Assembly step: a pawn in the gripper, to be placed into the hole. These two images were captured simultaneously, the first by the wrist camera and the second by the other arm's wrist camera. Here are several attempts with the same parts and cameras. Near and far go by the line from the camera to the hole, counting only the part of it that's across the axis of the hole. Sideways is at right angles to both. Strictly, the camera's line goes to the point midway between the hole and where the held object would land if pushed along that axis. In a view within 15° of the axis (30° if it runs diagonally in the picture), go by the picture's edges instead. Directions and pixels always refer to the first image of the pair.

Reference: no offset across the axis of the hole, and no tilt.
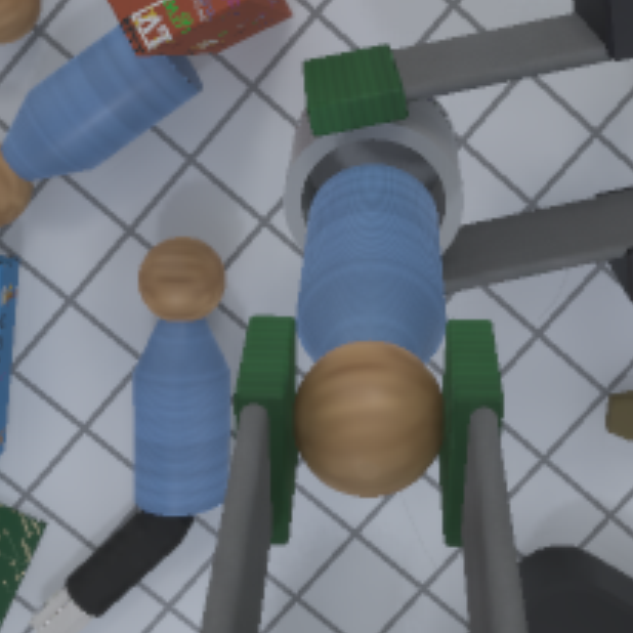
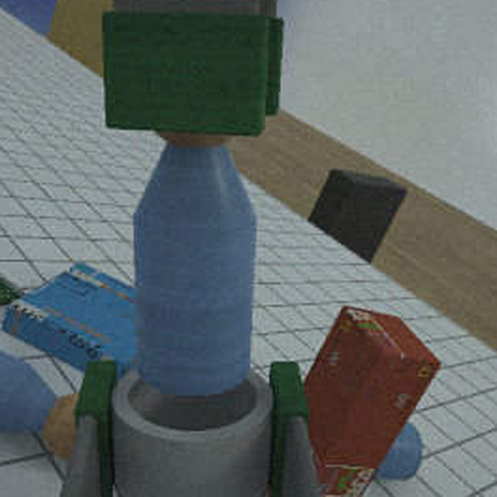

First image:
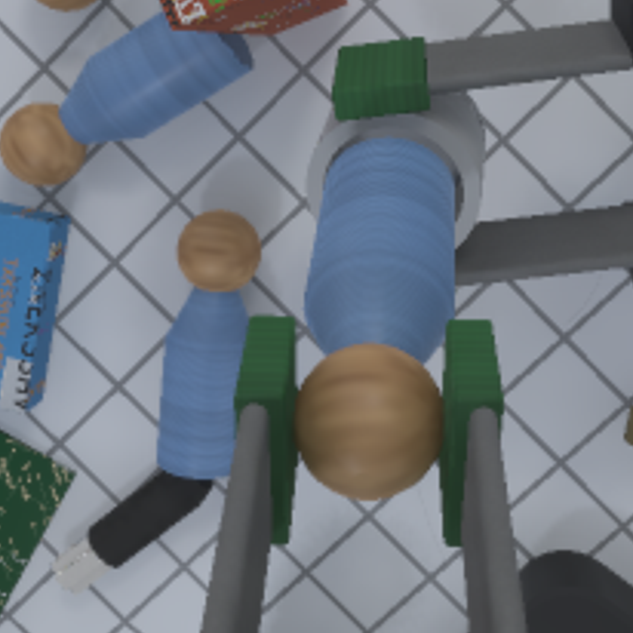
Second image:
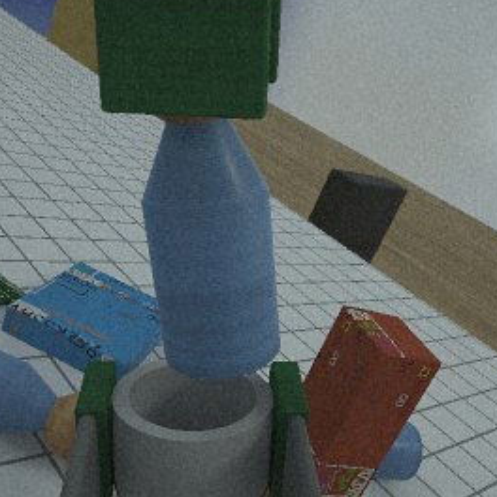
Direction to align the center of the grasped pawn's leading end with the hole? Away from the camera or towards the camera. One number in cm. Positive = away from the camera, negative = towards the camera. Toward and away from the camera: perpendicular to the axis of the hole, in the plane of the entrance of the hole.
0.65

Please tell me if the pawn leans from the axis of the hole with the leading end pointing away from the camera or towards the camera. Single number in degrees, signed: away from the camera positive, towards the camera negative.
-6
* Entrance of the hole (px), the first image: [393, 192]
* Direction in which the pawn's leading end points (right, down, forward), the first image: [0.03, -0.57, 0.82]

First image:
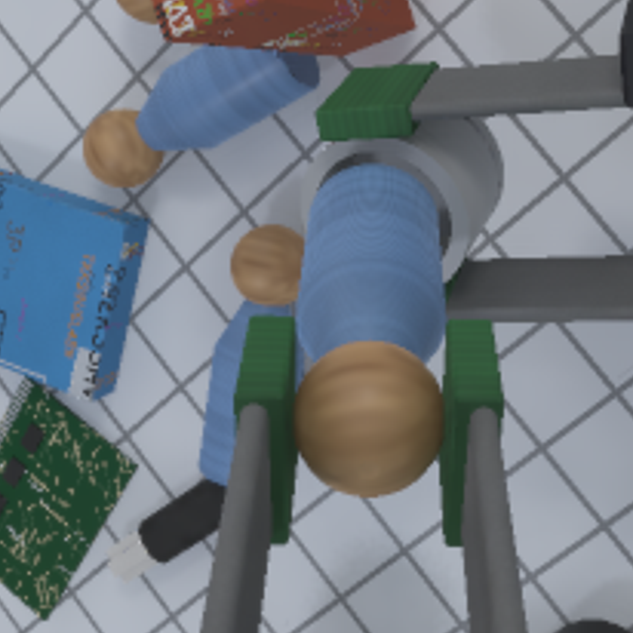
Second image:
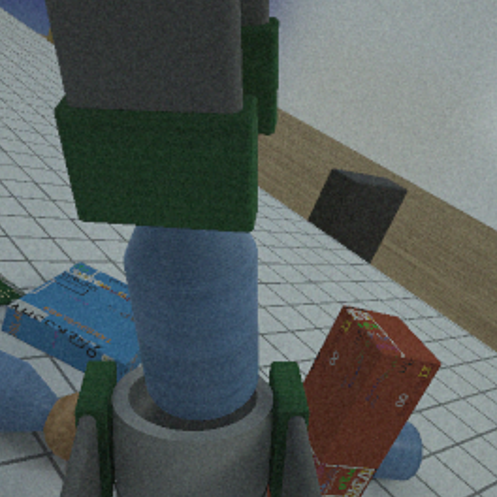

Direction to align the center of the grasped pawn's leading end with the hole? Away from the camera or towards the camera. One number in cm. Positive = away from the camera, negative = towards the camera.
0.17
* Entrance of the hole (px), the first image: [382, 218]
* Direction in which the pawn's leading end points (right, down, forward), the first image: [-0.02, -0.47, 0.88]
